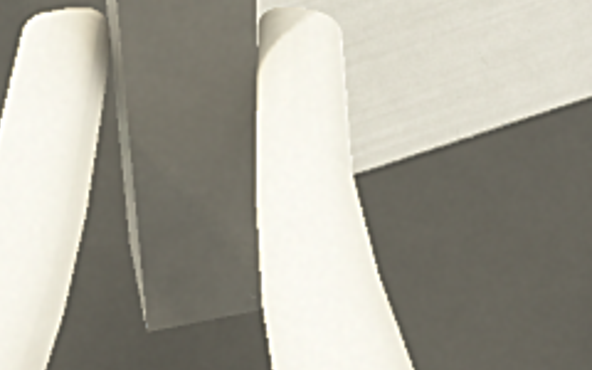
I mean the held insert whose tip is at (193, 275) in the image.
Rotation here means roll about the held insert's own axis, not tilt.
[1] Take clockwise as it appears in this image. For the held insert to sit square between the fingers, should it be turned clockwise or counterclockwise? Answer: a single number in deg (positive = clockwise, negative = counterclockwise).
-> 13
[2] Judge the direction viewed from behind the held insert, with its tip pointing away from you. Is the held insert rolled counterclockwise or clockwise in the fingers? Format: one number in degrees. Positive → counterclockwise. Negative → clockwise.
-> 13
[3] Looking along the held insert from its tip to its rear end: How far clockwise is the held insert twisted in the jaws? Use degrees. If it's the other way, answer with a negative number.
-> 13
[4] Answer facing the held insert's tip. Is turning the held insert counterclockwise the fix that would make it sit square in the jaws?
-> yes
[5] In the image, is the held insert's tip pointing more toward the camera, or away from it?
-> away
